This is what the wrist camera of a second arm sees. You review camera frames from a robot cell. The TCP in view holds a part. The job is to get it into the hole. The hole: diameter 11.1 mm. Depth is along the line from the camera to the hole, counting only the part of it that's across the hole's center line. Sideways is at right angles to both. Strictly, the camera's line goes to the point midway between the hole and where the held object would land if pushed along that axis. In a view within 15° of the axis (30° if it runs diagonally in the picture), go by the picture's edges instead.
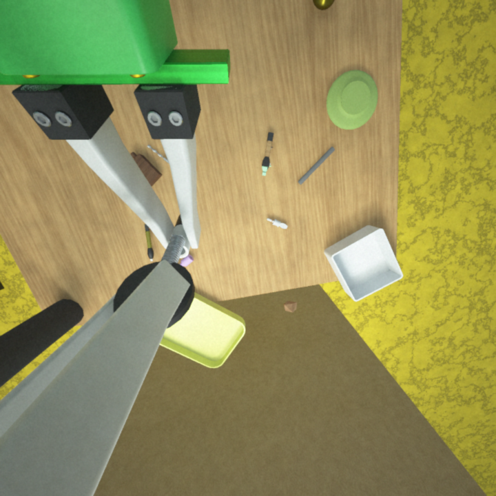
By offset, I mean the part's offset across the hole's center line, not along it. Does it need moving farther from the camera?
Yes.

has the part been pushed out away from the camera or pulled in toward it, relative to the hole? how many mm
pulled in toward the camera, 15 mm

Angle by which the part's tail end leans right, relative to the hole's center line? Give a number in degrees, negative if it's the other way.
-2.5

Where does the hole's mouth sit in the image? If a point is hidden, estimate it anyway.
(177, 250)

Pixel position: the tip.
(178, 238)

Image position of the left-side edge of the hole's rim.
(169, 248)

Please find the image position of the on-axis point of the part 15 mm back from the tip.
(171, 255)

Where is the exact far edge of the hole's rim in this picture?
(176, 255)

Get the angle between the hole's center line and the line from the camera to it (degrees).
50.0 degrees

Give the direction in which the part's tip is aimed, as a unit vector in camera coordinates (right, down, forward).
[0.06, -0.75, 0.66]

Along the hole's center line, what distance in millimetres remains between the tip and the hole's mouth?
2 mm

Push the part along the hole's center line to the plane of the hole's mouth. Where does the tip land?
(179, 237)
